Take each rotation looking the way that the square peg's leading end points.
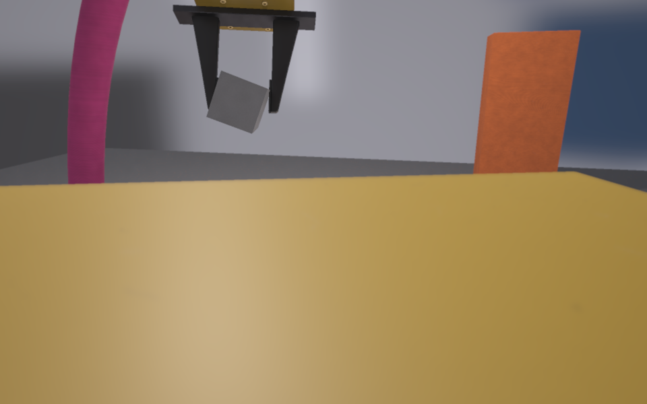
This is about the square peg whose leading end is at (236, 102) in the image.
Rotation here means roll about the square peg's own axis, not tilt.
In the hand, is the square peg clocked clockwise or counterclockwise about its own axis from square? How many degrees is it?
Counterclockwise, 19°
